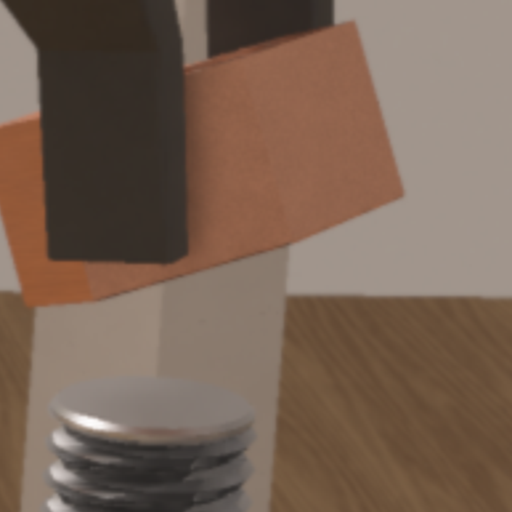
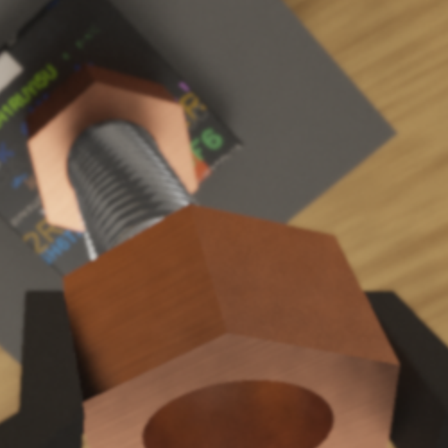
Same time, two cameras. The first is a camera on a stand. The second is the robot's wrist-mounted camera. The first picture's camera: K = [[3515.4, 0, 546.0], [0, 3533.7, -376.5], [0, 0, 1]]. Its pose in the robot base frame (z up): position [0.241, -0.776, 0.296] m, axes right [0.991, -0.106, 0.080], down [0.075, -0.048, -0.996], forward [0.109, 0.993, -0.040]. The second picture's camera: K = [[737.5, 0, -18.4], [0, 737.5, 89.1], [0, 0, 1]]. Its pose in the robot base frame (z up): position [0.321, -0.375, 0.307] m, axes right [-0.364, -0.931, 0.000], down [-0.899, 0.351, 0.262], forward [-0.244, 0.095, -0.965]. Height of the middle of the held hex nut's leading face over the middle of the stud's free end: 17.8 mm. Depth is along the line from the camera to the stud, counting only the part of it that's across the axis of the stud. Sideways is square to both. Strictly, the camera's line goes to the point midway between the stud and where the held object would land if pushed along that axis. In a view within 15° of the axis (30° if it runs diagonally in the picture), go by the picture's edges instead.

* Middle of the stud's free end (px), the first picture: (154, 401)
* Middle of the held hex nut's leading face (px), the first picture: (215, 252)
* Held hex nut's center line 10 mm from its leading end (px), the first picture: (191, 165)
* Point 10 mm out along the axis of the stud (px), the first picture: (160, 313)
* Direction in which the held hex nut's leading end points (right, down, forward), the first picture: [0.28, 0.96, -0.07]
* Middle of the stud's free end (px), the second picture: (167, 278)
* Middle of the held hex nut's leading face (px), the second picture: (200, 301)
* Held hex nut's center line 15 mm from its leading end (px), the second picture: (225, 393)
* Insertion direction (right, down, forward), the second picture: [0.00, -0.26, 0.97]
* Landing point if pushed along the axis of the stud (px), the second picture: (171, 247)
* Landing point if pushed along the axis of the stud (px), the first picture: (203, 410)
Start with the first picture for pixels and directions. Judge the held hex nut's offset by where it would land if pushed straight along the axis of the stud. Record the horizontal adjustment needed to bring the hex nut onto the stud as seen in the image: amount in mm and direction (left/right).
5.6 mm left
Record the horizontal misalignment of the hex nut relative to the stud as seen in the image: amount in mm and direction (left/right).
5.6 mm right
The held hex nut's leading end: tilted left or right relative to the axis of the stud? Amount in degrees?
20.3 degrees right
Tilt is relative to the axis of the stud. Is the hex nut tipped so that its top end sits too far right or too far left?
left
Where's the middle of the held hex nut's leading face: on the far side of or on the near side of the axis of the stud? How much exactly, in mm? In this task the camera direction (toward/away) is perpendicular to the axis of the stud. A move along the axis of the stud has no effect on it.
2.4 mm to the near side
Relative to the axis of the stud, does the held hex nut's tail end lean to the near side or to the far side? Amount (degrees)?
8.2 degrees to the far side
